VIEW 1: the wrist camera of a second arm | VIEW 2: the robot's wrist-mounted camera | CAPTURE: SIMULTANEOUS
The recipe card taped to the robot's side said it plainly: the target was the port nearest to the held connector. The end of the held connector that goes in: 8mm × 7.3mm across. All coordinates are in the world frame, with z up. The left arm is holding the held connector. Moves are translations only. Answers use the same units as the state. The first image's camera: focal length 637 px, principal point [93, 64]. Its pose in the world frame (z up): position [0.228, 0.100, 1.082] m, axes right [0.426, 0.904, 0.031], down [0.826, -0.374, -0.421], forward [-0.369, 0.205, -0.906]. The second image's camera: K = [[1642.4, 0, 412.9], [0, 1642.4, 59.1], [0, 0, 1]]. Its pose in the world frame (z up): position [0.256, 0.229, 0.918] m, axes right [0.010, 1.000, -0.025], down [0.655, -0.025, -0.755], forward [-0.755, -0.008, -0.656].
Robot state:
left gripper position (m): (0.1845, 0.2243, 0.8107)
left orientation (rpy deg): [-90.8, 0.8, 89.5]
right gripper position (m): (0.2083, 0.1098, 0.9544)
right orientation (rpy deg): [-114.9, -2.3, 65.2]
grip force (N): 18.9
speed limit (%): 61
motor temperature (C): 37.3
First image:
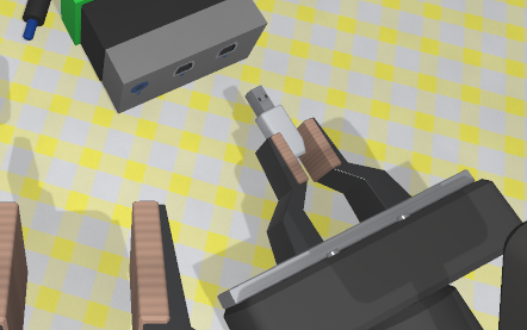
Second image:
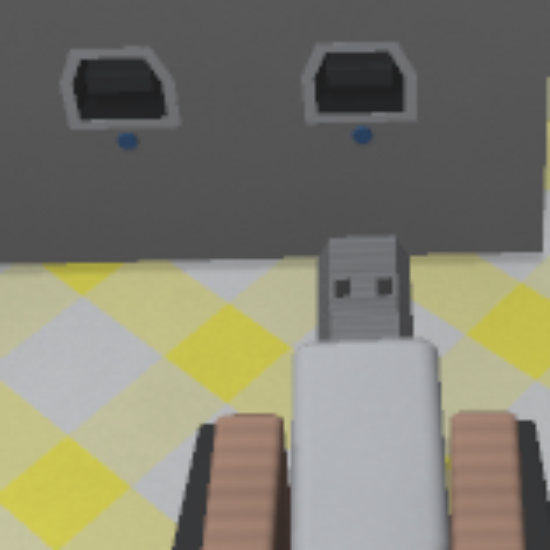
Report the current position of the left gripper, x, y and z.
(0.1845, 0.2243, 0.8107)

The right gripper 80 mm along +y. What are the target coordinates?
(0.2083, 0.1898, 0.9544)

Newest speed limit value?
61%
